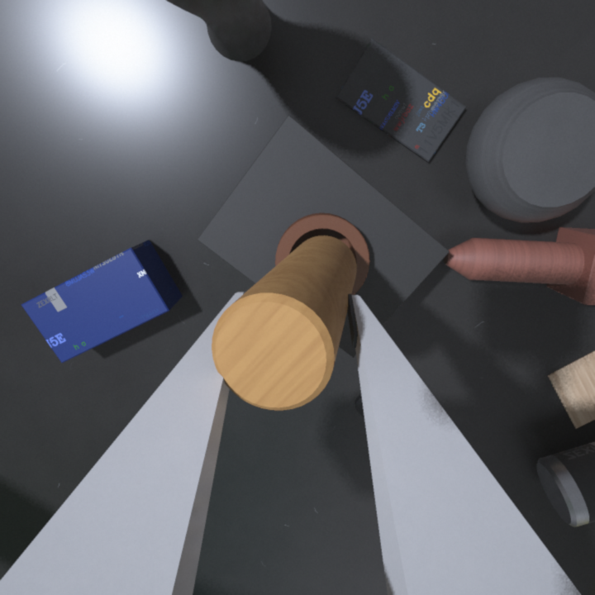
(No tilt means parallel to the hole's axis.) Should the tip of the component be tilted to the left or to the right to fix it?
The tip should be tilted to the left.
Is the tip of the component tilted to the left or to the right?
The tip is tilted to the right.
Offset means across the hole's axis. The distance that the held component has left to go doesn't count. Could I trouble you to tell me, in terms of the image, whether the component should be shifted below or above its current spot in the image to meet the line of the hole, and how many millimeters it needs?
Above, 1 mm
